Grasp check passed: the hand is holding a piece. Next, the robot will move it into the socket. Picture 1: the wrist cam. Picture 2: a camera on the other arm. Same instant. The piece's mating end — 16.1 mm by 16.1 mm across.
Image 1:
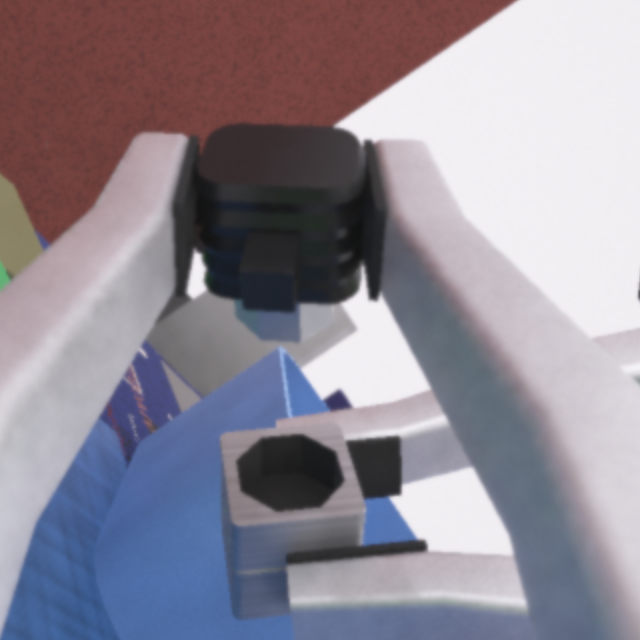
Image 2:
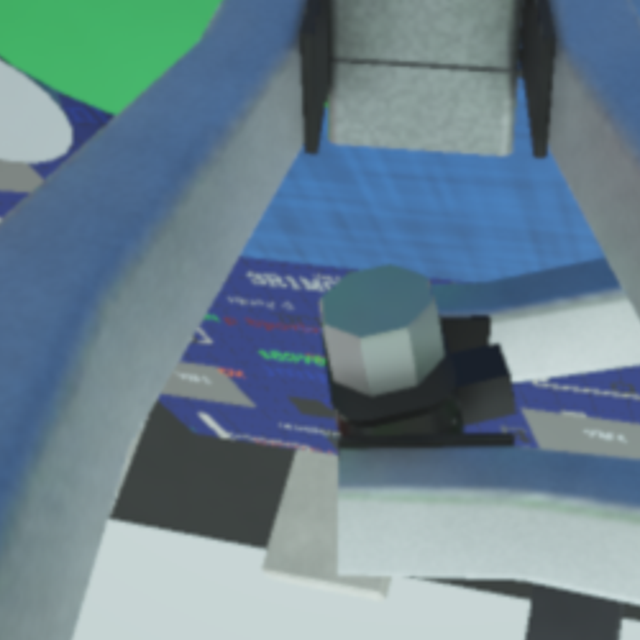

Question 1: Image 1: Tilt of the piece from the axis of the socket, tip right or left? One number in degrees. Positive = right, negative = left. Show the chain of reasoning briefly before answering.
Tip at x=286, y=309
30 mm back along its center line: x=279, y=160
If it were straight, that would be at x=290, y=144
The difference has a component of 10.1 px left
At about 6.67 px/mm, that's 10.1 / 6.67 = 1.5 mm
Its tail end leans asin(1.5 / 30) = 3° that way, so its tip points right
Answer: 3

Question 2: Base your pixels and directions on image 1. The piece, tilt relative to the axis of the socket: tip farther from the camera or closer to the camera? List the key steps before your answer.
If it were straight, the piece would be seen about 56° from end-on
It's seen about 47° from end-on
Its tail end leans 56 - 47 = 9° closer to the camera, so its tip points farther from the camera
Answer: farther

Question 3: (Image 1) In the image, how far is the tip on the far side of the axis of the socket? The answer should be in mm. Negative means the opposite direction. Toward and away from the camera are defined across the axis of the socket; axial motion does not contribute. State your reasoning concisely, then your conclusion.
Image 1: tip at x=286, y=309, socket at x=289, y=470
Image 2: tip at x=376, y=299, socket at x=428, y=110
Let g be the gap along the axis, d the offset away from image 1's camera, and s the offset to the right in image 1
s ≈ -1.6 mm
In image 1 it looks 26.1 mm out along the axis: 0.72 g + 0.69 d = 26.1
In image 2 it looks -6.6 mm across the axis (right is positive): -1.0 d + 0.09 s = -6.6
Solving: g = 30.1 mm, d = 6.5 mm
Answer: 6.5

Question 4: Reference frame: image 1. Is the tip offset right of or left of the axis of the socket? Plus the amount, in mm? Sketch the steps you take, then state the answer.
Tip at x=286, y=309, socket at x=289, y=470
Gap along the axis ≈ 30.0 mm
Pushed straight in, it lands at x=282, y=445
Its miss has a component of 8.6 px left
Scale that way ≈ 5.52 px/mm
Offset = 8.6 / 5.52 = 1.6 mm
Answer: left, 1.6 mm
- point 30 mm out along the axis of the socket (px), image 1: x=294, y=332
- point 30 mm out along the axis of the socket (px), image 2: x=422, y=304
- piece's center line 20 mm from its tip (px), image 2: x=396, y=406
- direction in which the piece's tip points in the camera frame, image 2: [-0.13, -0.89, -0.43]
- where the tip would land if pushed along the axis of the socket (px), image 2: x=378, y=106
